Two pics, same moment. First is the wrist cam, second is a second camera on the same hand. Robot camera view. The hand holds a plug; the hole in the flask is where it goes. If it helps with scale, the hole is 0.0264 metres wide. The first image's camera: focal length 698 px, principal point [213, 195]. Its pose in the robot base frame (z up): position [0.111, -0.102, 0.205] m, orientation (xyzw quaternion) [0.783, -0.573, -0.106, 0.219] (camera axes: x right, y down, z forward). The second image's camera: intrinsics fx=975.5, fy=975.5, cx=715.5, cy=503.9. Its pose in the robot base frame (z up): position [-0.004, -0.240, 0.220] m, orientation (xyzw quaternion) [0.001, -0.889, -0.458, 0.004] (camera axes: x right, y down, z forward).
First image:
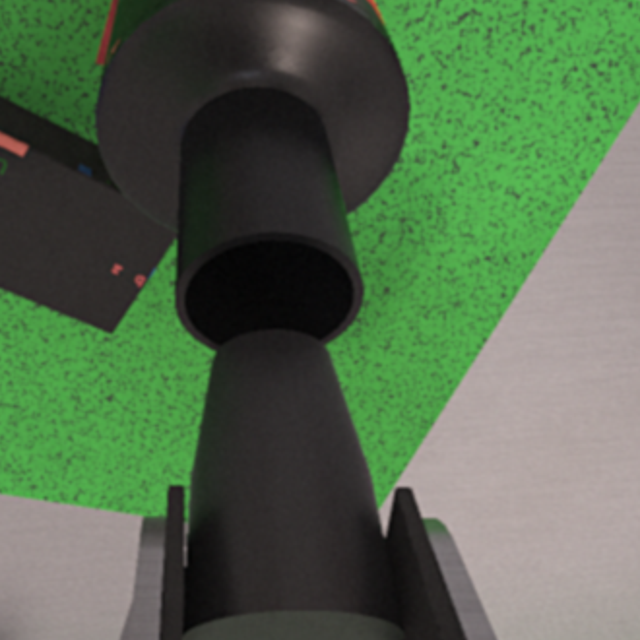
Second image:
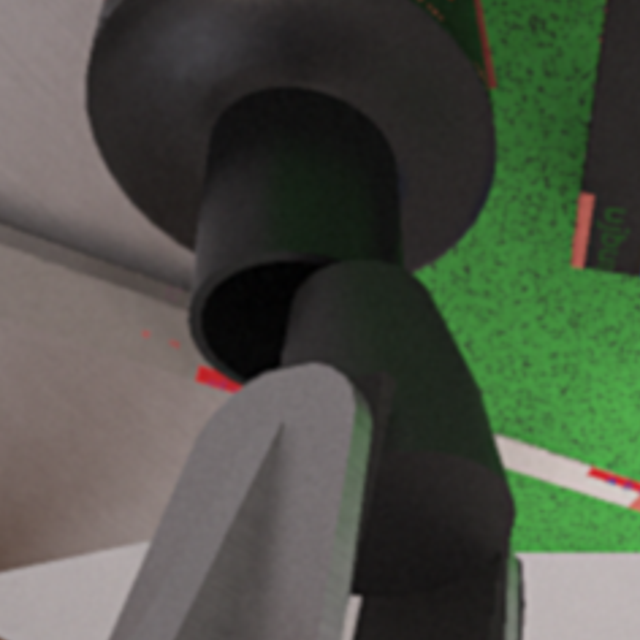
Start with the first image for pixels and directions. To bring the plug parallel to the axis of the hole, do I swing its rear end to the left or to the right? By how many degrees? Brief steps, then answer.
Tip at [271, 363]
30 mm back along its center line: [285, 564]
If it were straight, that would be at [289, 556]
The difference has a component of 4.2 px to the left
At about 7.71 px/mm, that's 4.2 / 7.71 = 0.5 mm
Its rear end leans asin(0.5 / 30) = 1° that way, so its tip points to the right
Final answer: right, 1°

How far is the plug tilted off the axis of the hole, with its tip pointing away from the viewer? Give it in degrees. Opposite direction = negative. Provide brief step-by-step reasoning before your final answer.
Tip at [271, 363]
30 mm back along its center line: [285, 564]
If it were straight, that would be at [289, 556]
The difference has a component of 9.1 px away from the viewer
At about 3.34 px/mm, that's 9.1 / 3.34 = 2.7 mm
Its rear end leans asin(2.7 / 30) = 5° that way, so its tip points toward the viewer
Final answer: -5

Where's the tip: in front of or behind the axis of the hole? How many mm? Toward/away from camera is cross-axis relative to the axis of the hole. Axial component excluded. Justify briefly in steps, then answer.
The first image: tip at [271, 363], hole at [269, 301]
The second image: tip at [366, 316], hole at [302, 332]
Let g be the gap along the axis, d the offset away from the first image's camera, and s the offset to the right in the first image
s ≈ -0.6 mm
In the first image it looks 9.9 mm out along the axis: 0.75 g + 0.66 d = 9.9
In the second image it looks -3.0 mm out along the axis: 0.69 g - 0.51 d - 0.51 s = -3.0
Solving: g = 3.4 mm, d = 11.1 mm
Final answer: behind, 11.1 mm
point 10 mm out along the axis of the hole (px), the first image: [274, 354]
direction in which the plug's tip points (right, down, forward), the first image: [0.00, -0.71, 0.71]
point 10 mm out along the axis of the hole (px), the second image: [301, 382]
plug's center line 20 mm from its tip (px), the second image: [382, 416]
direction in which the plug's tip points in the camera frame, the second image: [-0.31, -0.76, 0.57]
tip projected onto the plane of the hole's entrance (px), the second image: [365, 299]
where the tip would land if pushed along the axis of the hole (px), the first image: [269, 346]

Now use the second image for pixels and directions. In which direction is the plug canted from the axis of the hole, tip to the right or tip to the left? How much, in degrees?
left, 5°

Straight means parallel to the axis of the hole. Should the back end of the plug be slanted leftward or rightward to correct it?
It should be slanted leftward.

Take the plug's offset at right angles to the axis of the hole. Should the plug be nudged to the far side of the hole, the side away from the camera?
Yes
